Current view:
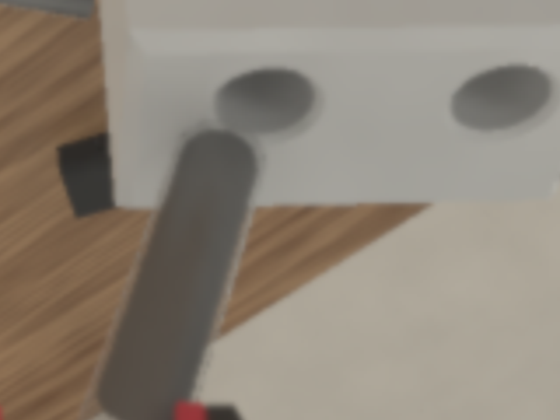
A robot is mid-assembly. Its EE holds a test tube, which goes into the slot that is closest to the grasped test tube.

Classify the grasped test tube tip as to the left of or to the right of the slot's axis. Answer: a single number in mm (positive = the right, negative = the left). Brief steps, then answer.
Tip at (223, 150), slot at (265, 108)
Gap along the axis ≈ 2.9 mm
Pushed straight in, it lands at (220, 127)
Its miss has a component of 47.8 px to the left
Scale that way ≈ 10.19 px/mm
Offset = 47.8 / 10.19 = 4.7 mm
So: -4.7
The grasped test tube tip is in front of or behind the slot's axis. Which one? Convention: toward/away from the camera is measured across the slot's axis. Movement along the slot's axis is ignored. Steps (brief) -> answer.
Tip at (223, 150), slot at (265, 108)
Gap along the axis ≈ 2.9 mm
Pushed straight in, it lands at (220, 127)
Its miss has a component of 11.5 px away from the viewer
Scale that way ≈ 6.5 px/mm
Offset = 11.5 / 6.5 = 1.8 mm
So: behind
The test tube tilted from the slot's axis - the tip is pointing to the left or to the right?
right
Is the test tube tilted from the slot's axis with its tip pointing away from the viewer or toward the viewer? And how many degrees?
away, 9°
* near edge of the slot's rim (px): (260, 75)
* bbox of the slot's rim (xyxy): [214, 74, 316, 140]
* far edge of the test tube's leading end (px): (226, 179)
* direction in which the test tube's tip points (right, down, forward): [0.28, -0.68, 0.68]
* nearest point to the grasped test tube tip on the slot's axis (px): (269, 131)
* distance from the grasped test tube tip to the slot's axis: 5.0 mm
